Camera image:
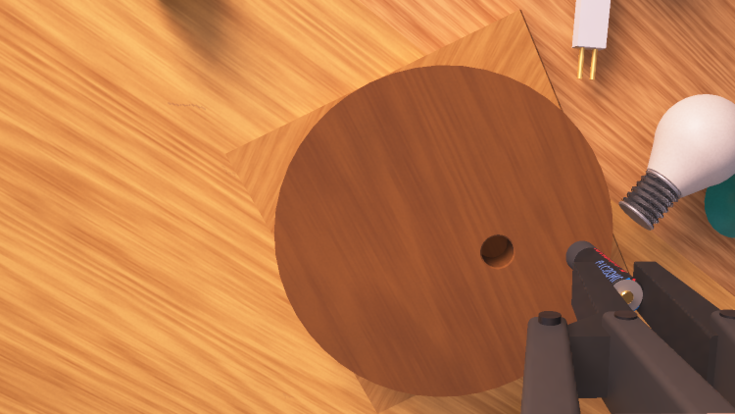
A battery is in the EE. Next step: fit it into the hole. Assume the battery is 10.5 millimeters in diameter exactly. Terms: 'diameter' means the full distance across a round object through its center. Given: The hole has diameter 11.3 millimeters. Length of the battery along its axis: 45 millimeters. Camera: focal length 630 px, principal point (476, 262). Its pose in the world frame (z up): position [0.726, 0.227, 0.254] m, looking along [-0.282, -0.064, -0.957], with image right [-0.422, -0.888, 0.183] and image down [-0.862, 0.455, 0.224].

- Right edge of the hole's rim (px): (513, 251)
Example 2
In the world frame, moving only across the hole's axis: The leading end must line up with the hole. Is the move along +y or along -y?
+y
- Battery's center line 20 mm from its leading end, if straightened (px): (598, 272)
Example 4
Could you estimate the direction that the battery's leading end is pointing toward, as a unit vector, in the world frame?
[0.00, -0.08, -1.00]
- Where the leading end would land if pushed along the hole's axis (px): (573, 249)
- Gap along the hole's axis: 9.2 mm
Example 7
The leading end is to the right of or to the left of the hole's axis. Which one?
Right
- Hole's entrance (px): (497, 252)
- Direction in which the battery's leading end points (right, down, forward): [-0.11, -0.26, 0.96]
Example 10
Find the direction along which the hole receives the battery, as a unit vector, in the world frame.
[0.00, -0.08, -1.00]
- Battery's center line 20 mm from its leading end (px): (598, 272)
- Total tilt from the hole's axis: 0 degrees
